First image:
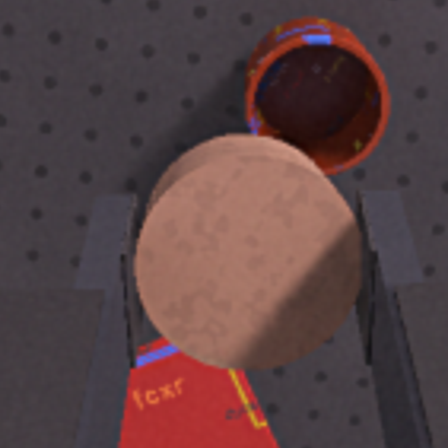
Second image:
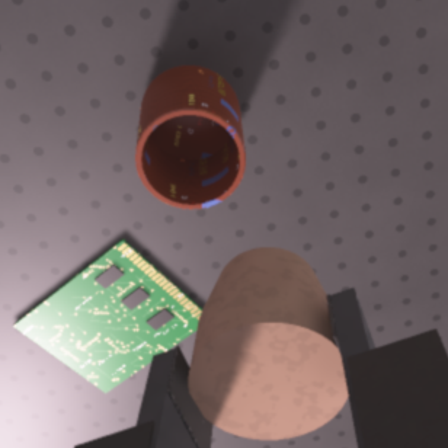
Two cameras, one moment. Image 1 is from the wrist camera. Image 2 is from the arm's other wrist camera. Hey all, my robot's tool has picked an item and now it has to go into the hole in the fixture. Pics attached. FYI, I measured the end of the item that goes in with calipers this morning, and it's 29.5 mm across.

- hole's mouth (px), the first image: (317, 107)
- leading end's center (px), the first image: (236, 200)
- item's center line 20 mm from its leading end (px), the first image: (244, 240)
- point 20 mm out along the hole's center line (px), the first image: (323, 125)
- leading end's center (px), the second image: (267, 288)
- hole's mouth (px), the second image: (191, 161)
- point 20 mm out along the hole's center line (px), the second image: (191, 194)
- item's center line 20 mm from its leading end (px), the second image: (268, 348)
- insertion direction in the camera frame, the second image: [-0.08, -0.64, 0.77]
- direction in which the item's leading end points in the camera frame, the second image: [-0.01, -0.65, 0.76]
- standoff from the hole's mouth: 75 mm
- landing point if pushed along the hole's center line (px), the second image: (247, 139)
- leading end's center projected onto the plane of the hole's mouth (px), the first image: (238, 110)
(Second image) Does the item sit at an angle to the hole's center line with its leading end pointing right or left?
right
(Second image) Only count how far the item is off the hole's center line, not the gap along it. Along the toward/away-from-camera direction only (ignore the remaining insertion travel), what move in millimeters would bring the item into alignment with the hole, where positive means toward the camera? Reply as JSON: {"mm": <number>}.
{"mm": -6}
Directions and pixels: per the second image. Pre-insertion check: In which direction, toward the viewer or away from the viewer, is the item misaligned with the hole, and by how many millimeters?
Toward the viewer, 6 mm
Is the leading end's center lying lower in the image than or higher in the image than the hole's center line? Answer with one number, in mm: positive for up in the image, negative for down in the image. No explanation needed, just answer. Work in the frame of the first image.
-1
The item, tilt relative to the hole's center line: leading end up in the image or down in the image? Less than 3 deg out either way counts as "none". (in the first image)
none
